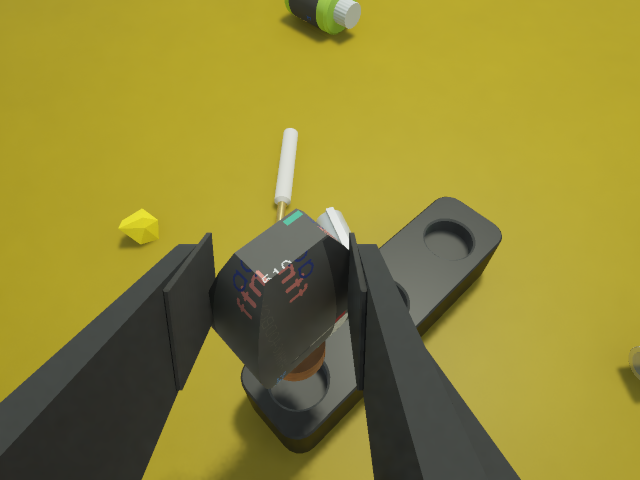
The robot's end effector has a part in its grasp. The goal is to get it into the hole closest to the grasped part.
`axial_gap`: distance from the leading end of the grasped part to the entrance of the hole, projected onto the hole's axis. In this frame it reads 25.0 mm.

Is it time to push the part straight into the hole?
Yes. It's lined up and straight, so guide it straight in.
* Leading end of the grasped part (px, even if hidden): (295, 355)
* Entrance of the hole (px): (298, 378)
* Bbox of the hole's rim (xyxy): [269, 350, 327, 409]
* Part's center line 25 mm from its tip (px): (291, 324)
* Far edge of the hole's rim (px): (295, 350)
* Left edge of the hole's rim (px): (269, 383)
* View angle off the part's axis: 21 degrees
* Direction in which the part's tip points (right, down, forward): [0.00, 0.58, 0.82]
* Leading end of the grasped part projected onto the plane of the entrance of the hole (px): (298, 378)
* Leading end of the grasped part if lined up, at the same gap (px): (295, 355)
